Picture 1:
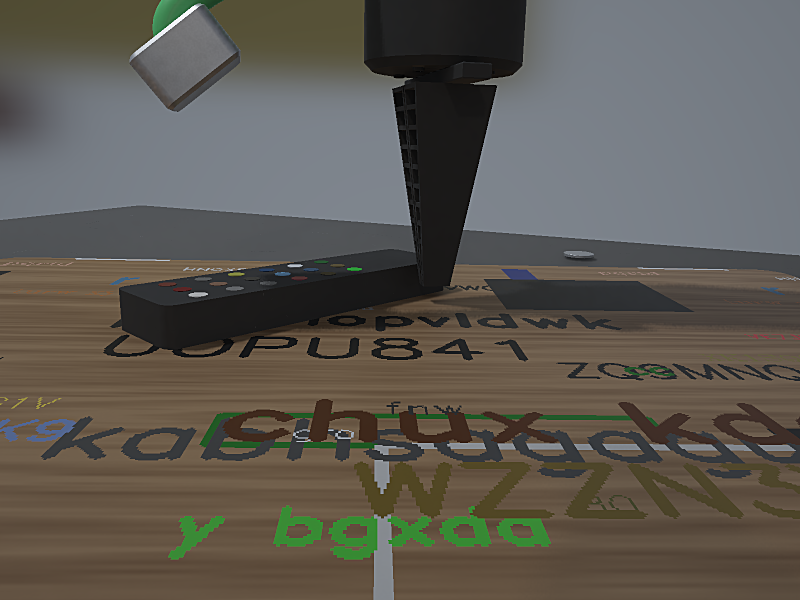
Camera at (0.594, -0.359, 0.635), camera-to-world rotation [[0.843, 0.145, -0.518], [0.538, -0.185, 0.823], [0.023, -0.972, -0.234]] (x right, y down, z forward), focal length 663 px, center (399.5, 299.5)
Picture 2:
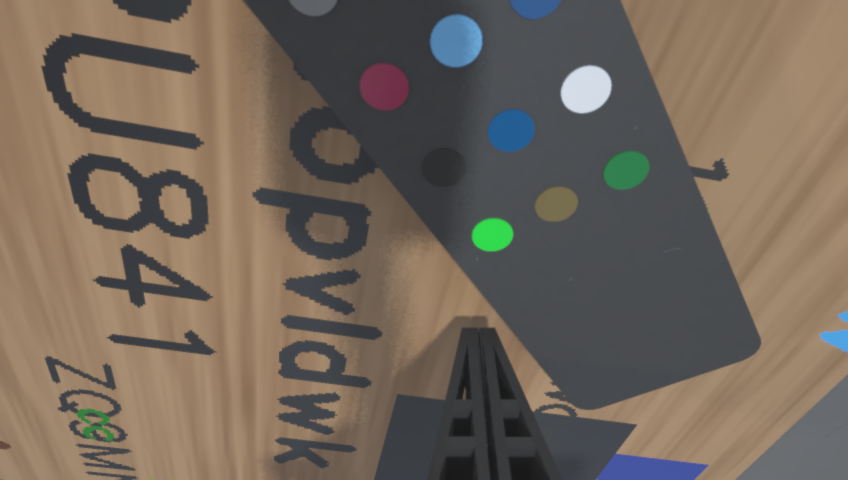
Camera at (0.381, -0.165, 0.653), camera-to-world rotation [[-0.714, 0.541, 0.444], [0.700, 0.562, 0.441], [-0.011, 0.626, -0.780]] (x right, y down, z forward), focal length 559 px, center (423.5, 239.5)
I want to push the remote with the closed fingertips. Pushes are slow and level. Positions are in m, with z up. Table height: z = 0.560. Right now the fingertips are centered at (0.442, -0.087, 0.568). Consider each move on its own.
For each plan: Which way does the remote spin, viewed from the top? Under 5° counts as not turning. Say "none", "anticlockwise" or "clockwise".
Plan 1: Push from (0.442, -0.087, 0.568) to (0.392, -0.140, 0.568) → anticlockwise
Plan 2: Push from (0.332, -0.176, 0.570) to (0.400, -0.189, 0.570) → anticlockwise
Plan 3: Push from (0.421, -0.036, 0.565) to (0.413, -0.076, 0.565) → none
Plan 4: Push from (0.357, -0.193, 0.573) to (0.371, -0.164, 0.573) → none
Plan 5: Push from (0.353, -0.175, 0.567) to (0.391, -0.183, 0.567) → anticlockwise
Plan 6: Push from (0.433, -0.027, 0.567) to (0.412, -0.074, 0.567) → none
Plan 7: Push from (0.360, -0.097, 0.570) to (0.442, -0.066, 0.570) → clockwise
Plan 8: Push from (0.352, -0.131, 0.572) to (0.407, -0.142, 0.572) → anticlockwise
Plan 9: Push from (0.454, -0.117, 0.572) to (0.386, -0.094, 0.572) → anticlockwise
